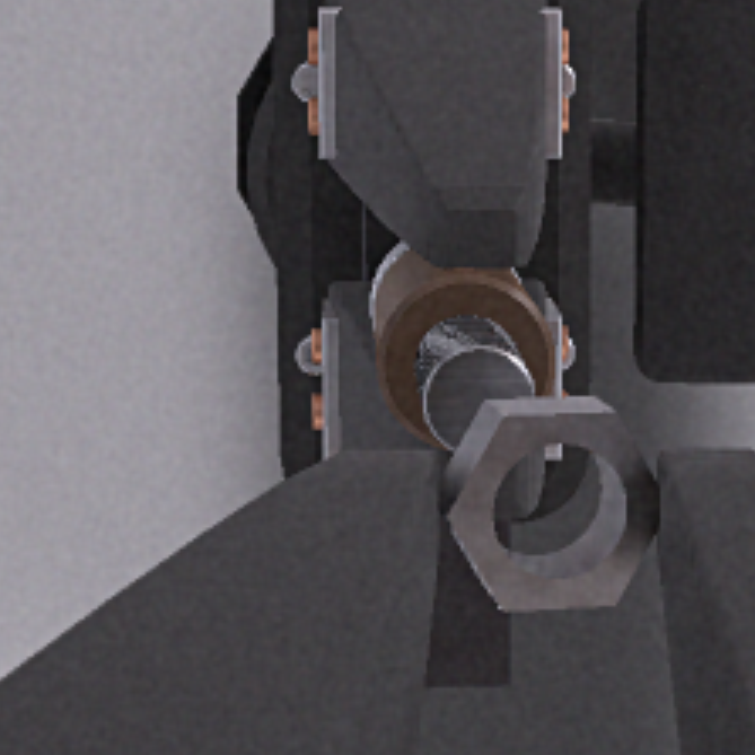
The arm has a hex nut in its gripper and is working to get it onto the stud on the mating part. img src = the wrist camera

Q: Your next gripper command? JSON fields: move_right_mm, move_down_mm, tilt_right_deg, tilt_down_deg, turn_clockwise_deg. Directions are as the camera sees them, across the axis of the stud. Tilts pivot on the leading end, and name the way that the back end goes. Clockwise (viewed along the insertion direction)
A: {"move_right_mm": -3.8, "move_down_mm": -5.8, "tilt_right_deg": -8, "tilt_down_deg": 0, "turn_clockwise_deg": 0}
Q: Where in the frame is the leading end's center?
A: (538, 491)
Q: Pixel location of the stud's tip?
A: (479, 402)
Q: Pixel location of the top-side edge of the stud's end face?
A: (479, 346)
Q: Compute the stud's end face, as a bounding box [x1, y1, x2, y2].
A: [423, 346, 535, 457]
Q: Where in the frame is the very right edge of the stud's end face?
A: (536, 401)
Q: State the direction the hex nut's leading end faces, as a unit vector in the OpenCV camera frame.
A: [-0.22, -0.14, 0.97]
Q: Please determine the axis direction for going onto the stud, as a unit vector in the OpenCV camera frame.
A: [-0.09, -0.13, 0.99]
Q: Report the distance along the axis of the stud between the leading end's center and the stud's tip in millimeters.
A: Hard to tell from nearly end-on: probably 0 to 13 mm. A side view would settle it.
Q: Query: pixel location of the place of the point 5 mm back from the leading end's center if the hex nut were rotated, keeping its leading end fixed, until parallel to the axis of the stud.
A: (544, 506)
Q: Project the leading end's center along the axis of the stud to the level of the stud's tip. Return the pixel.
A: (535, 485)
